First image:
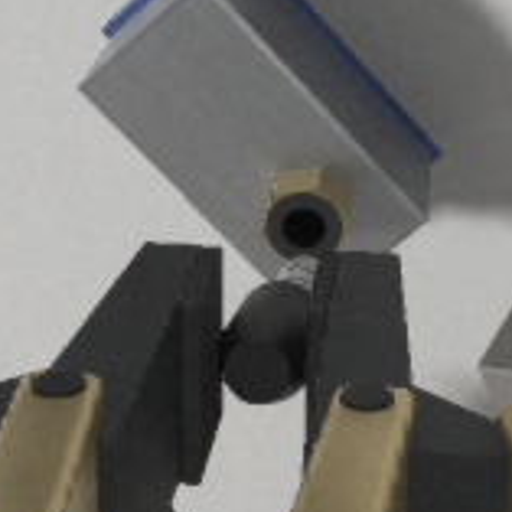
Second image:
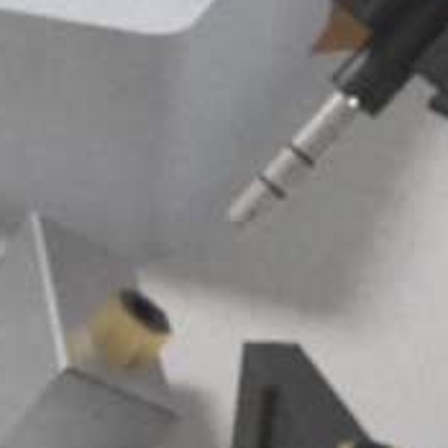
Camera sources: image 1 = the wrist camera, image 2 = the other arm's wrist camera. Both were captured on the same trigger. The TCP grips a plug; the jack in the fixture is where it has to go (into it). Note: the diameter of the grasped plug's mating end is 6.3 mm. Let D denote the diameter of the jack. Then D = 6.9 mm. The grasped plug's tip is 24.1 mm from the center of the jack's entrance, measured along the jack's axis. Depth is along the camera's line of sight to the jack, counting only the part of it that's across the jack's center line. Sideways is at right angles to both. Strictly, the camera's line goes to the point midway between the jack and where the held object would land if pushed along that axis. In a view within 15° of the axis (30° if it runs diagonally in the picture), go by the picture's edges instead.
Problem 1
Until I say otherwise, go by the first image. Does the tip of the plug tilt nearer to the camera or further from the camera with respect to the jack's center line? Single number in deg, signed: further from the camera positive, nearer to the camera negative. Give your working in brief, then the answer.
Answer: If it were straight, the plug would be seen about 26° from end-on
It's seen about 12° from end-on
Its back end leans 26 - 12 = 14° nearer to the camera, so its tip points further from the camera
So: 14

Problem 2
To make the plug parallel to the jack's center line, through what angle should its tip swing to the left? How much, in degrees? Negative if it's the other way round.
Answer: 3

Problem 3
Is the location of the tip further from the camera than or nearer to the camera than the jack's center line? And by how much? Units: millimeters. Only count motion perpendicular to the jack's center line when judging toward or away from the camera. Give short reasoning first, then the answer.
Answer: The first image: tip at x=304, y=276, jack at x=304, y=228
The second image: tip at x=236, y=225, jack at x=144, y=311
Let g be the gap along the axis, d the offset away from the first image's camera, and s the offset to the right in the first image
s ≈ 1.5 mm
In the first image it looks 6.7 mm out along the axis: 0.4 g + 0.91 d - 0.01 s = 6.7
In the second image it looks 23.0 mm out along the axis: 0.91 g - 0.39 d - 0.14 s = 23.0
Solving: g = 24.1 mm, d = -3.2 mm
So: Nearer, 3.2 mm
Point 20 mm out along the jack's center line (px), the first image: x=292, y=283
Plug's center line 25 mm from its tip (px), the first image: x=285, y=315
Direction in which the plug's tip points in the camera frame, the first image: [0.01, -0.22, 0.98]
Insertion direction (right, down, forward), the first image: [0.00, -0.45, 0.89]
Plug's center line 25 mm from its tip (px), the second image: x=332, y=120
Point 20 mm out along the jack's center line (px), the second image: x=209, y=236
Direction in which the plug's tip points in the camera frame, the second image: [-0.64, 0.72, 0.27]
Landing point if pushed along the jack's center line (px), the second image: x=158, y=315
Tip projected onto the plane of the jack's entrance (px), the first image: x=317, y=210
